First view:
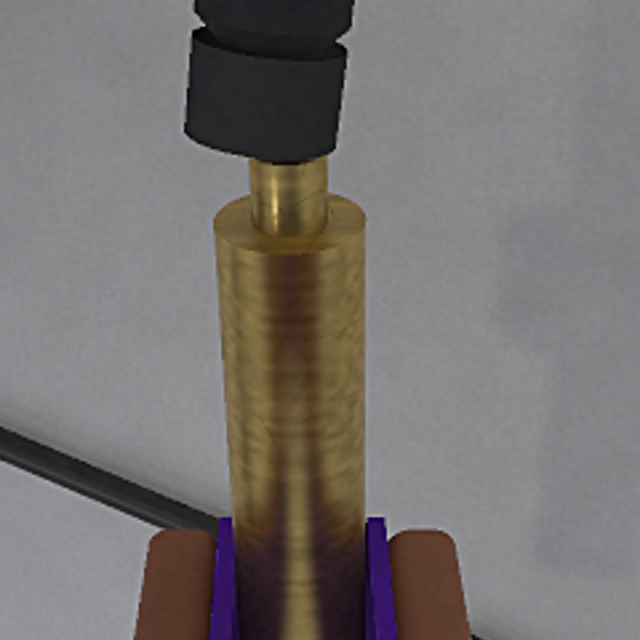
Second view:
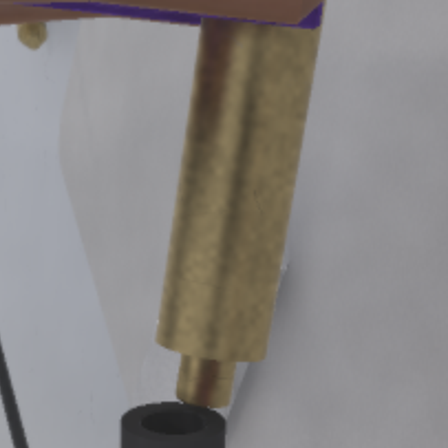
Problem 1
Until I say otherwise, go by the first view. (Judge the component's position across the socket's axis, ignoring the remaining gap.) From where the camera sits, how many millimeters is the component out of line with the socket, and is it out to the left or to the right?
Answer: 1.8 mm, to the right
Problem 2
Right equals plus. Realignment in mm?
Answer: -1.8 mm
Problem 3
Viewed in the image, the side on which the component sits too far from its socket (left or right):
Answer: Right
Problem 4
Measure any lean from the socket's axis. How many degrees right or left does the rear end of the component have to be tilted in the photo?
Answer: 8° left.
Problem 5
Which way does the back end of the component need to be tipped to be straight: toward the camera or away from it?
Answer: The back end needs to be tipped toward the camera.
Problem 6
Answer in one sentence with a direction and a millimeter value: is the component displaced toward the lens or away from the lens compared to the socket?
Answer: It is displaced 2.6 mm away from the lens.
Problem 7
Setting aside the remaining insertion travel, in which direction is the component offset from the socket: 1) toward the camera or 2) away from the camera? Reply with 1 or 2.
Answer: 2
